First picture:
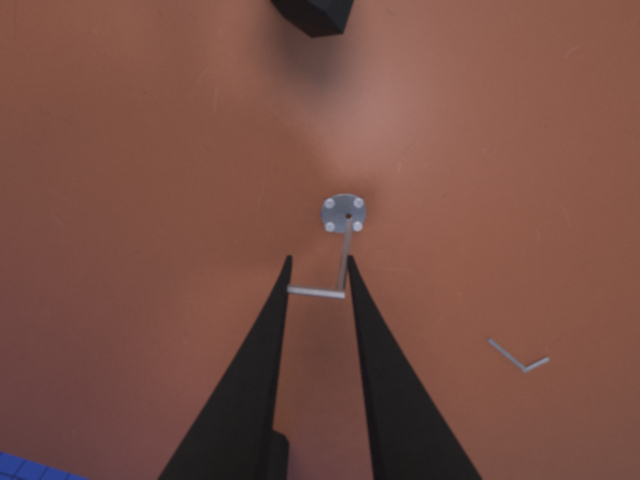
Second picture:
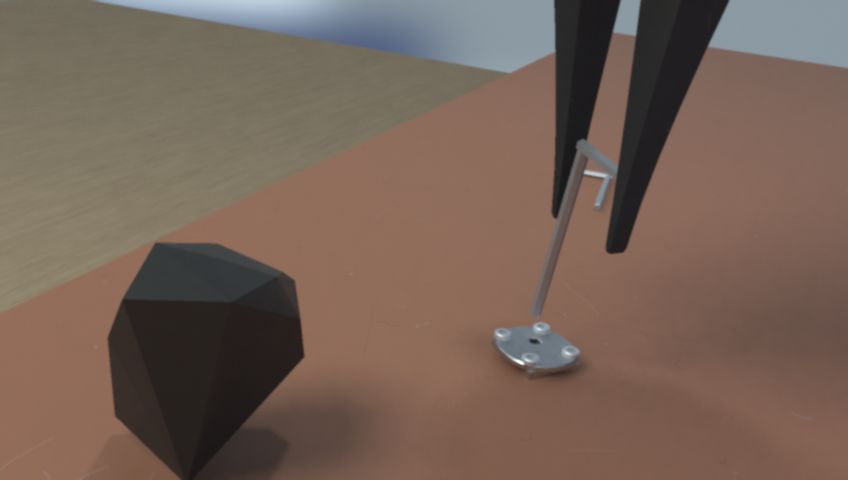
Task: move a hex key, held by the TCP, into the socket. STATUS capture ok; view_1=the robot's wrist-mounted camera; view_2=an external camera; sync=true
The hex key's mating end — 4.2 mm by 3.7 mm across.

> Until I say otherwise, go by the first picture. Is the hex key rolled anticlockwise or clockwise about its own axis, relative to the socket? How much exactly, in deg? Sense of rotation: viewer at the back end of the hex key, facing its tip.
clockwise, 2 degrees
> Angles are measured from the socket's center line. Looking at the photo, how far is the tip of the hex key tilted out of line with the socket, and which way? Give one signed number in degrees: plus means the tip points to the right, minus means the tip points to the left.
9°
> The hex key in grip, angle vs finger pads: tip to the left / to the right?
right
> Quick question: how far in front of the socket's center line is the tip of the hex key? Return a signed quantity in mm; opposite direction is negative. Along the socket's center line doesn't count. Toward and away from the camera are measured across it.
2.2
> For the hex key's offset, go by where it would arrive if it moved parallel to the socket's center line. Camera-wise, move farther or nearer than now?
Farther
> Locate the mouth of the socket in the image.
[348, 216]
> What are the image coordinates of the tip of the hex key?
[349, 221]
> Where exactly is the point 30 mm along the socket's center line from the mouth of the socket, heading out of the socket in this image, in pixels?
[353, 240]
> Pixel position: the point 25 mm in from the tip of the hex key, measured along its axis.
[346, 243]
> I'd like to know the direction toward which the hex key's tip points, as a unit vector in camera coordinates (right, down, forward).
[0.15, -0.53, 0.84]
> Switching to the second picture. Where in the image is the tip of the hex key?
[534, 314]
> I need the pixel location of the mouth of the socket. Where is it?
[534, 340]
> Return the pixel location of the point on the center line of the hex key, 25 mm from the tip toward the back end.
[552, 255]
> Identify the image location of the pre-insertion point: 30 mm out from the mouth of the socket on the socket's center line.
[547, 265]
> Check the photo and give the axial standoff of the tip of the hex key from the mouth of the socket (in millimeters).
11.1 mm
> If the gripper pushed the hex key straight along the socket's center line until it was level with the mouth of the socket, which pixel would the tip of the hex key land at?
[530, 341]
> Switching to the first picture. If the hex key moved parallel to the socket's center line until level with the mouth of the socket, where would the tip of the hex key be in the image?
[348, 213]
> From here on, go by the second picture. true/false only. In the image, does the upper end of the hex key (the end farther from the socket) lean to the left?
false
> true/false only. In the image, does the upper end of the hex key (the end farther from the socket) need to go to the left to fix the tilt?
true
